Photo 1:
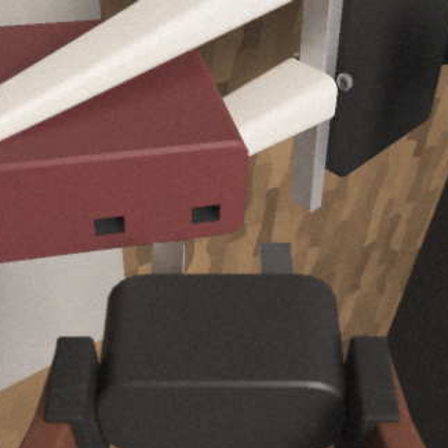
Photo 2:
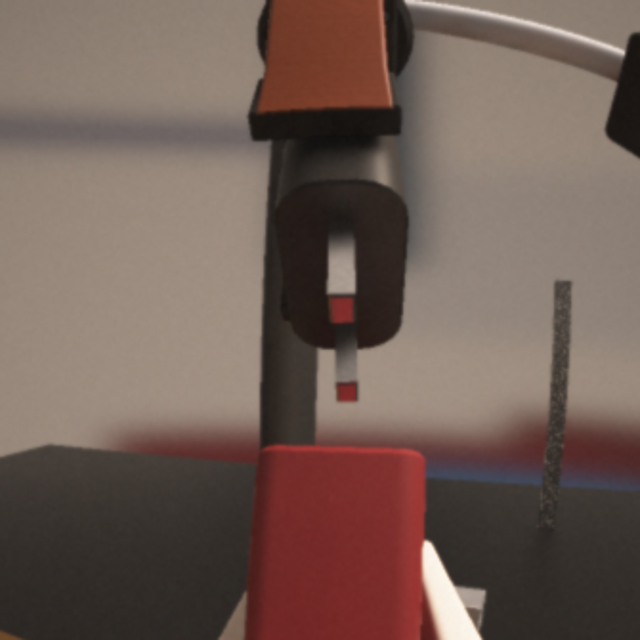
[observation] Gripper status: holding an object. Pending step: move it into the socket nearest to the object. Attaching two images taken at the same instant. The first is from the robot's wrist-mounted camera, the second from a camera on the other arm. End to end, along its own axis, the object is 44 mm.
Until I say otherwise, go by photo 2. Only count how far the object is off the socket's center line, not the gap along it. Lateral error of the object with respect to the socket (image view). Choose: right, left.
Right
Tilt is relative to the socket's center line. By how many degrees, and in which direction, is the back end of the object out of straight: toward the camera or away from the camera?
15°, away from the camera
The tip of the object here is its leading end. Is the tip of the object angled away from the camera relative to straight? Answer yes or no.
no
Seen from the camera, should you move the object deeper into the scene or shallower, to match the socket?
Deeper
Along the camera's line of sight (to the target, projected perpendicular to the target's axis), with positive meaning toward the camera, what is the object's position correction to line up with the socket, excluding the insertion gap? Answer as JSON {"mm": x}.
{"mm": -10.6}
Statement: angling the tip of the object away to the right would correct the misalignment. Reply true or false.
false
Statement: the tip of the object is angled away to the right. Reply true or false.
true
